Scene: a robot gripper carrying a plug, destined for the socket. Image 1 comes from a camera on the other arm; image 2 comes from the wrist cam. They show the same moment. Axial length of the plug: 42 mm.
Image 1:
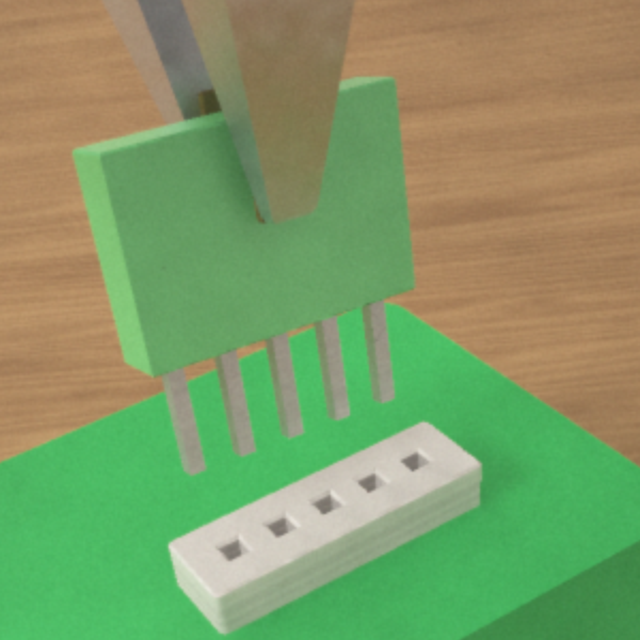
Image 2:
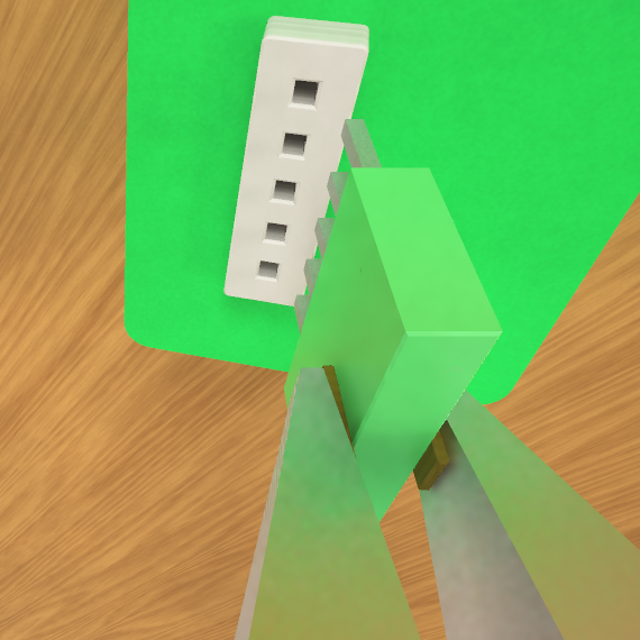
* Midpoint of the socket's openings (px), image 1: x=327, y=502
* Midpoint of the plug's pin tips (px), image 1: x=292, y=433
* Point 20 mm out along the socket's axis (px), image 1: x=315, y=383
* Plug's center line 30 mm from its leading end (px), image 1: x=254, y=212
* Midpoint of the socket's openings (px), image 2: x=284, y=192
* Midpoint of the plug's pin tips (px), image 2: x=324, y=224
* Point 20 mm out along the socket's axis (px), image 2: x=271, y=266
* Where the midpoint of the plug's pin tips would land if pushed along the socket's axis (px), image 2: x=326, y=193
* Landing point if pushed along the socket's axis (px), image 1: x=298, y=482
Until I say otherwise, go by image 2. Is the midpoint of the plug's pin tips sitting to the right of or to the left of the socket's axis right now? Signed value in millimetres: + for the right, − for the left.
6.7
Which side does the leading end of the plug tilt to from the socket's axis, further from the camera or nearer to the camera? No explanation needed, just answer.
Nearer
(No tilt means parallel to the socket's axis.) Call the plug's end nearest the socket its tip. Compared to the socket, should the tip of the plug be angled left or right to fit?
Right.
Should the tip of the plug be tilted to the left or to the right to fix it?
The tip should be tilted to the right.
